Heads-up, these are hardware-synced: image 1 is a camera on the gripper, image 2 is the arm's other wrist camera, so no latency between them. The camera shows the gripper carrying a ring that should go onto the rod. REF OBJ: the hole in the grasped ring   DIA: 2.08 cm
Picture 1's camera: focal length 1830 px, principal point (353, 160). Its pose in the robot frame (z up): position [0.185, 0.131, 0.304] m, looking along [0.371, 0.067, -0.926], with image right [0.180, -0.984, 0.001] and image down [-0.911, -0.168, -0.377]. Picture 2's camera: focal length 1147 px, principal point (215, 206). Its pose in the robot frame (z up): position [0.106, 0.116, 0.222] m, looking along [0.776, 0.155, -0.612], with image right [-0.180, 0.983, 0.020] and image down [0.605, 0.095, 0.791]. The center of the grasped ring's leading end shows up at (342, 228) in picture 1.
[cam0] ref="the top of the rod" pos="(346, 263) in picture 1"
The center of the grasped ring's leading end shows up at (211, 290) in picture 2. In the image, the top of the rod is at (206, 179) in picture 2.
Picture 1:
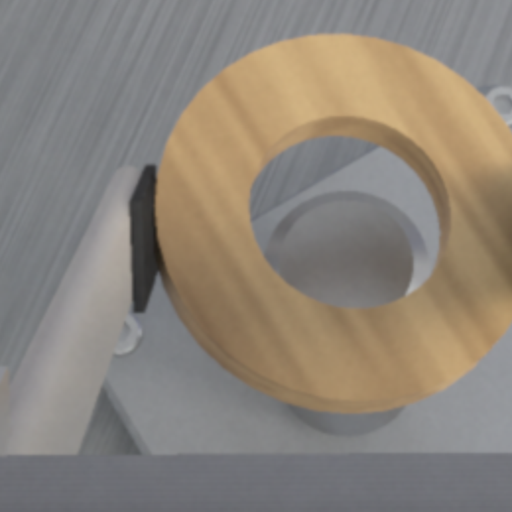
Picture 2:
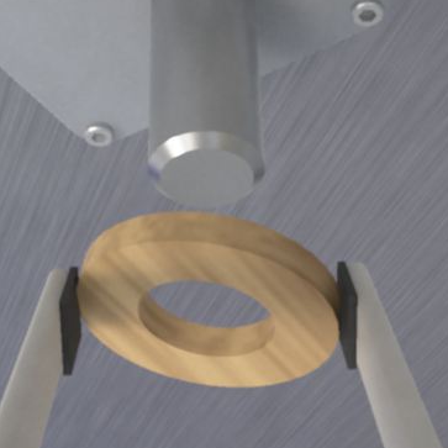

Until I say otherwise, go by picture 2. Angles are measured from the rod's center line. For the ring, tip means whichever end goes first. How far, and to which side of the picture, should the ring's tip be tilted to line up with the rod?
10° to the left
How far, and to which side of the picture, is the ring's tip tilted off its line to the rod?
10° to the right
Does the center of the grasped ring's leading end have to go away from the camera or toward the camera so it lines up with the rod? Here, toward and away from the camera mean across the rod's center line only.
away
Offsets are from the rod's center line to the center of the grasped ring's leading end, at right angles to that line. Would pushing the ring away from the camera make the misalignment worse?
No
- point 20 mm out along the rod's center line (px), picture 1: (345, 203)
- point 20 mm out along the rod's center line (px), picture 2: (208, 277)
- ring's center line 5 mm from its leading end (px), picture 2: (206, 318)
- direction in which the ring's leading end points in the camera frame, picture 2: [0.16, -0.78, 0.60]
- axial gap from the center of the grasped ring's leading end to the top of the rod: 25.9 mm
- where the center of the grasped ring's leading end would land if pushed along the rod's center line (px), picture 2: (208, 160)
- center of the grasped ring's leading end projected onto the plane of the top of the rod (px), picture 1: (342, 303)
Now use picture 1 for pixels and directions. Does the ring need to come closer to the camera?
No.
